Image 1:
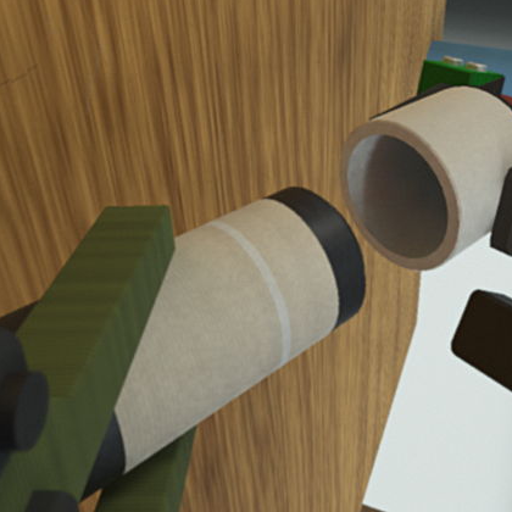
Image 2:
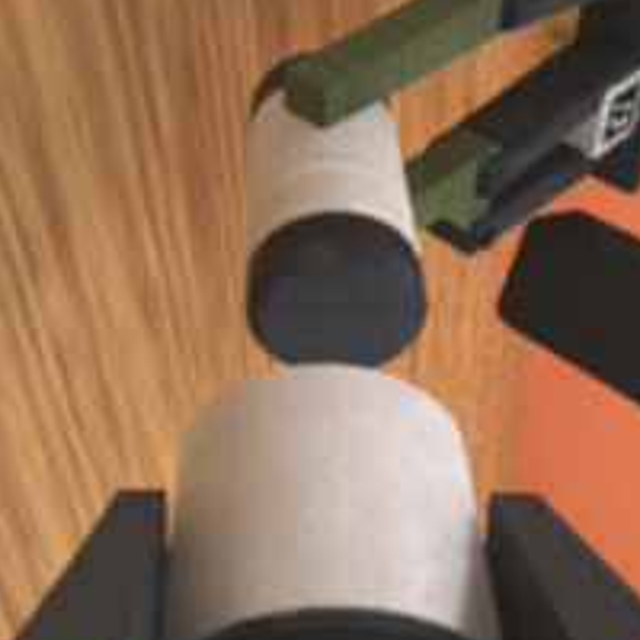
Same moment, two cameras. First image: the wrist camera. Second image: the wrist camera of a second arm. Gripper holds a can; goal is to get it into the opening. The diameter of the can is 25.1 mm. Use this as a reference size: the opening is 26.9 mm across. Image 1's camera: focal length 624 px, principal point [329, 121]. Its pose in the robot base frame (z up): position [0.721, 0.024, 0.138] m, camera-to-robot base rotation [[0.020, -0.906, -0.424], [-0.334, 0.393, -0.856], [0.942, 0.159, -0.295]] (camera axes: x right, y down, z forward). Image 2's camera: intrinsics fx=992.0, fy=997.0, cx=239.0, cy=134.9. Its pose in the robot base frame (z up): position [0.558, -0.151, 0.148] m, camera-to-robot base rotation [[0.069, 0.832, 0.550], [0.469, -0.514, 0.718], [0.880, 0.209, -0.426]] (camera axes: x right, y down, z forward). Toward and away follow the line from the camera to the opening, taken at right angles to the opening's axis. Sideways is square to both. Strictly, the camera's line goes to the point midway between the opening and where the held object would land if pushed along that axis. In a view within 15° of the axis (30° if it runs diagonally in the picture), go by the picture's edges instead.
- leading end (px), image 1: [322, 249]
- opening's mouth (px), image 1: [394, 197]
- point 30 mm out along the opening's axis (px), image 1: [280, 258]
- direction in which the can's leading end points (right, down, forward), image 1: [0.72, -0.28, 0.63]
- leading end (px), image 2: [337, 321]
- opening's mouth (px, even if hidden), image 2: [319, 463]
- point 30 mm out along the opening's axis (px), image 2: [309, 286]
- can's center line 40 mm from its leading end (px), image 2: [322, 153]
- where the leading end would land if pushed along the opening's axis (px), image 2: [349, 465]
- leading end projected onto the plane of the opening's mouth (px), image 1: [407, 201]

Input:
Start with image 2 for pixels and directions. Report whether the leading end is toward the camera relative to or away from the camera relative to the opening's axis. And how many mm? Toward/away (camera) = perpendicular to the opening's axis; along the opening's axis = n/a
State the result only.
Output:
away, 0.7 mm

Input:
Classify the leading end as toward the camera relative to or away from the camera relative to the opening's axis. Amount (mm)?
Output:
away, 0.7 mm

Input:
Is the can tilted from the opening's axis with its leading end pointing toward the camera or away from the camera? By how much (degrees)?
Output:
0°

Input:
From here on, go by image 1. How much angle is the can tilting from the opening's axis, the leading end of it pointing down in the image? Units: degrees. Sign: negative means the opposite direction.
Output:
0
